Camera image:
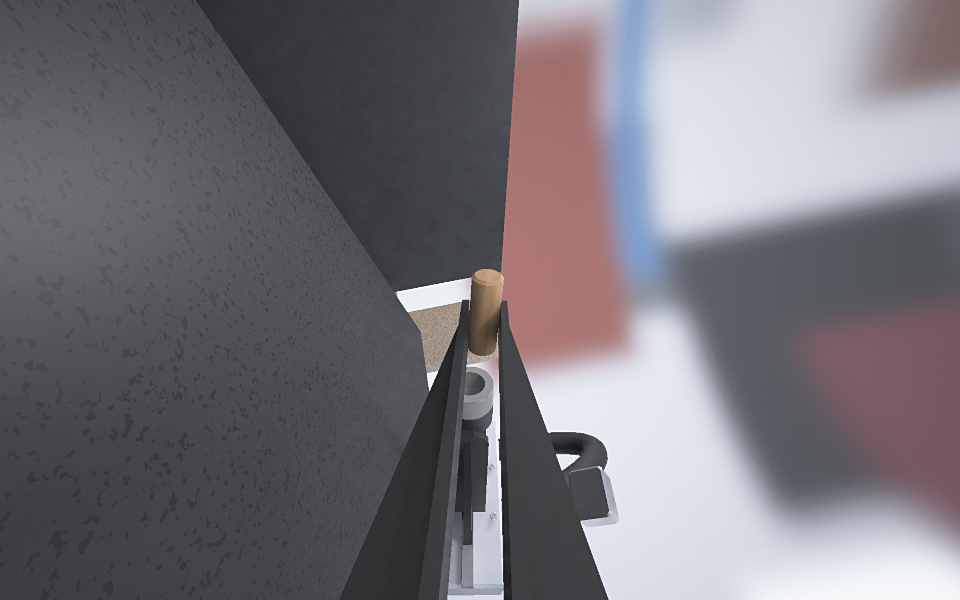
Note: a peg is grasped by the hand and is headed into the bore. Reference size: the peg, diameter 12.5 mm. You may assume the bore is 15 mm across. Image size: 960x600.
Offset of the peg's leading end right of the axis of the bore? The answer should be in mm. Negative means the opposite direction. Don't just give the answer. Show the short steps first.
Tip at (481, 348), bore at (469, 383)
Gap along the axis ≈ 23.1 mm
Pushed straight in, it lands at (480, 385)
Its miss has a component of 11.2 px right
Scale that way ≈ 2.1 px/mm
Offset = 11.2 / 2.1 = 5.3 mm
So: 5.3
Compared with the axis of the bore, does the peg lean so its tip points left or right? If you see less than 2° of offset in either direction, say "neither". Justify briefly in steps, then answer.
Tip at (481, 348)
30 mm back along its center line: (486, 290)
If it were straight, that would be at (483, 290)
The difference has a component of 3.5 px right
At about 2.53 px/mm, that's 3.5 / 2.53 = 1.4 mm
Its rear end leans asin(1.4 / 30) = 3° that way, so its tip points left
So: left
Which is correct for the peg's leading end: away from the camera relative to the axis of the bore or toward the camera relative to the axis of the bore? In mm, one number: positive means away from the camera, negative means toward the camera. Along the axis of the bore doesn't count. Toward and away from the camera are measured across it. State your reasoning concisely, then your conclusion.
Tip at (481, 348), bore at (469, 383)
Gap along the axis ≈ 23.1 mm
Pushed straight in, it lands at (480, 385)
Its miss has a component of 2.2 px toward the camera
Scale that way ≈ 1.57 px/mm
Offset = 2.2 / 1.57 = 1.4 mm
So: -1.4
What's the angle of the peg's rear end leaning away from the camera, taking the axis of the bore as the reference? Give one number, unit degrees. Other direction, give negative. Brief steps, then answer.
Tip at (481, 348)
30 mm back along its center line: (486, 290)
If it were straight, that would be at (483, 290)
The difference has a component of 0.7 px away from the camera
At about 1.34 px/mm, that's 0.7 / 1.34 = 0.5 mm
Its rear end leans asin(0.5 / 30) = 1° that way, so its tip points toward the camera
So: 1
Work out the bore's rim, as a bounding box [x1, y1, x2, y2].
[453, 372, 485, 395]
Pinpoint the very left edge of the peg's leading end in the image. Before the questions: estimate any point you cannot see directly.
(470, 348)
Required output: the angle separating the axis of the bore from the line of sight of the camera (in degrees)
44°
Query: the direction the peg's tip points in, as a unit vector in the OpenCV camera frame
[-0.07, 0.85, 0.53]
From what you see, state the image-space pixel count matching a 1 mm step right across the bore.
2.1
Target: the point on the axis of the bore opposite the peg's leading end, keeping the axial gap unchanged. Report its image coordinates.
(469, 346)
